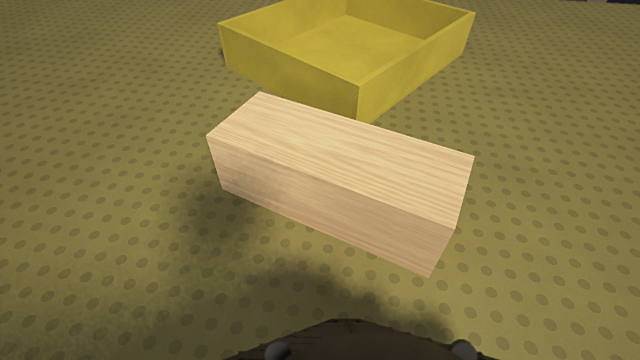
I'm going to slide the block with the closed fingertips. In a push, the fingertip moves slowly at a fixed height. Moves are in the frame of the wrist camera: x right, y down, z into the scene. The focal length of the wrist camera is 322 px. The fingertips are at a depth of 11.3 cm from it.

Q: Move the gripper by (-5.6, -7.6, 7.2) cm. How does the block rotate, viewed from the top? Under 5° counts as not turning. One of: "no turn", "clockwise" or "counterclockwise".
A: clockwise

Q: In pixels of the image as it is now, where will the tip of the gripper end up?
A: (238, 139)

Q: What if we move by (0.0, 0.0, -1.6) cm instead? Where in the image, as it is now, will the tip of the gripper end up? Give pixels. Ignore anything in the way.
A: (349, 354)
